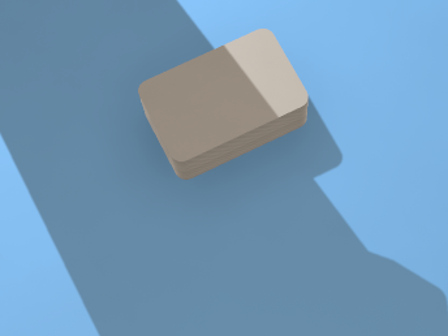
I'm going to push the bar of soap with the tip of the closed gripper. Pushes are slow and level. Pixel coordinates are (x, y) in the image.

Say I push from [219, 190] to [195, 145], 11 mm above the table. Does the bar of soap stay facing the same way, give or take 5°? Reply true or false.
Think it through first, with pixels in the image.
In the image, it goes mostly up.
The center of mass is at [224, 104].
The push's line passes left of the center of mass.
Pushing up, left of the center of mass, turns it clockwise.
Answer: false
